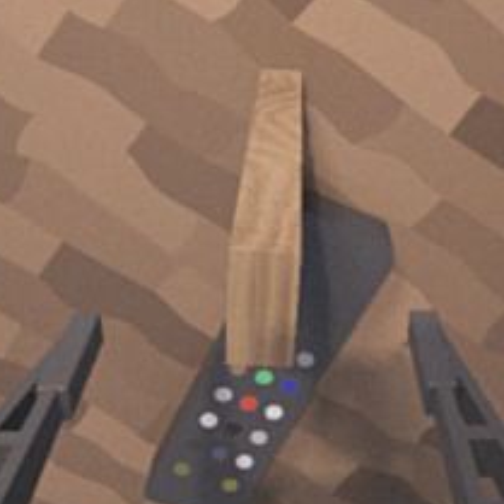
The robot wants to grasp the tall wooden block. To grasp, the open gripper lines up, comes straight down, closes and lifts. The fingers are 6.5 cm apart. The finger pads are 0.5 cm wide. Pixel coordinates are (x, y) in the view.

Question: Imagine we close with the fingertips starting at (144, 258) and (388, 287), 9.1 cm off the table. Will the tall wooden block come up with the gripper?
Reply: Yes.
